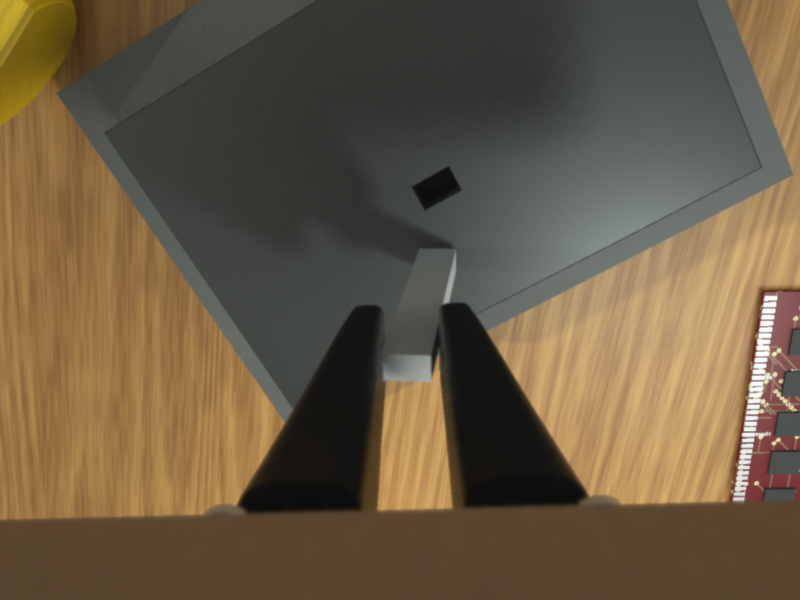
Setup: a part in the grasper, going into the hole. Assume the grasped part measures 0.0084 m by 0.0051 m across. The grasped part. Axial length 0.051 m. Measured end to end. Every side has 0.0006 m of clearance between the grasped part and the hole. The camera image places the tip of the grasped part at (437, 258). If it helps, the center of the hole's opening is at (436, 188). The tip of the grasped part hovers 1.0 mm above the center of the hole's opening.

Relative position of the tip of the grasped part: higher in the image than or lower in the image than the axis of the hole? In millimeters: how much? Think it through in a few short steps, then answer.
Tip at (437, 258), hole at (436, 188)
Gap along the axis ≈ 1.0 mm
Pushed straight in, it lands at (437, 257)
Its miss has a component of 69.2 px down in the image
Scale that way ≈ 4.28 px/mm
Offset = 69.2 / 4.28 = 16.2 mm
Final answer: lower, 16.2 mm
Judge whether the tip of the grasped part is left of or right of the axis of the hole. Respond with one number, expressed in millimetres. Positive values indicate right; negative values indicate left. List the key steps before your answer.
Tip at (437, 258), hole at (436, 188)
Gap along the axis ≈ 1.0 mm
Pushed straight in, it lands at (437, 257)
Its miss has a component of 2.1 px right
Scale that way ≈ 4.37 px/mm
Offset = 2.1 / 4.37 = 0.5 mm
Final answer: +0.5
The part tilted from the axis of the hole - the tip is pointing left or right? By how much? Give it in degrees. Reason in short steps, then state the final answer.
Tip at (437, 258)
50 mm back along its center line: (406, 366)
If it were straight, that would be at (449, 341)
The difference has a component of 42.4 px left
At about 5.98 px/mm, that's 42.4 / 5.98 = 7.1 mm
Its back end leans asin(7.1 / 50) = 8° that way, so its tip points right
Final answer: right, 8 degrees
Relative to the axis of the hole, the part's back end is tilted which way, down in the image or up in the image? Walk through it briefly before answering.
Tip at (437, 258)
50 mm back along its center line: (406, 366)
If it were straight, that would be at (449, 341)
The difference has a component of 26.0 px down in the image
At about 5.5 px/mm, that's 26.0 / 5.5 = 4.7 mm
Its back end leans asin(4.7 / 50) = 5° that way, so its tip points up in the image
Final answer: down
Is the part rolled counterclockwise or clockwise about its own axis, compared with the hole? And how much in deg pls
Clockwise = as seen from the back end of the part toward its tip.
clockwise, 27 degrees
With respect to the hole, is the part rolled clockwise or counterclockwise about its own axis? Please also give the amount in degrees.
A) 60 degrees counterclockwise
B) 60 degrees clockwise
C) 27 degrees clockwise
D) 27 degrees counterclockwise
C
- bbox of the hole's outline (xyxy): [411, 165, 462, 210]
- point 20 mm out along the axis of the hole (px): (440, 206)
